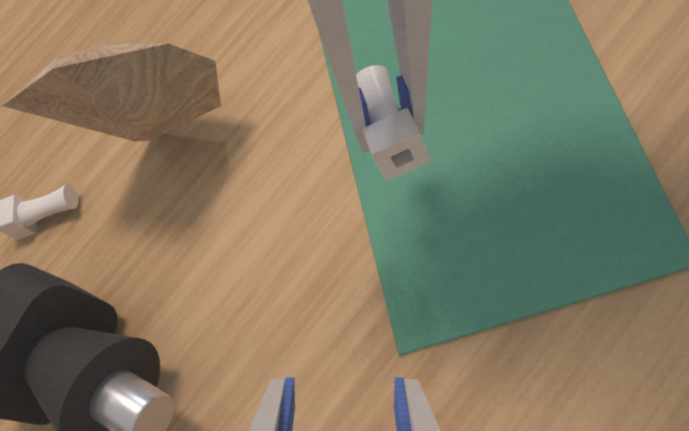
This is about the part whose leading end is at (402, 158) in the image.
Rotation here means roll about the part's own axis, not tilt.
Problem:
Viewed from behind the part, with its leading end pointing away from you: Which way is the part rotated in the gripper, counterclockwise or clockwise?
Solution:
clockwise
